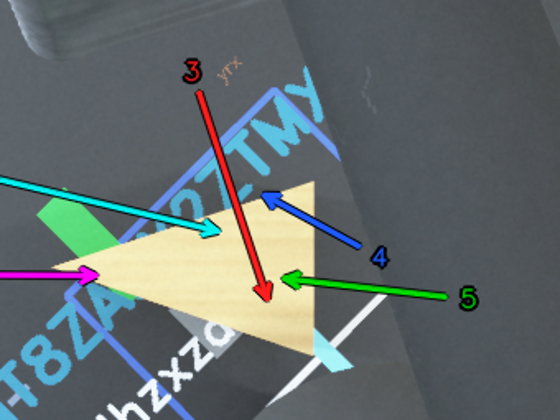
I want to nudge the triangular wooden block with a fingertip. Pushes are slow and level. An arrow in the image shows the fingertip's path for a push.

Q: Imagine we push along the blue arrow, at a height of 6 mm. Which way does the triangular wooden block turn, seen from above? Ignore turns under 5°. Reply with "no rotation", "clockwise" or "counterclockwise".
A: counterclockwise

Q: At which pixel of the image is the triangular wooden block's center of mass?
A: (221, 267)

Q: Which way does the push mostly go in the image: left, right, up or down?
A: left

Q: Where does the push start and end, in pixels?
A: From (358, 246) to (264, 195)
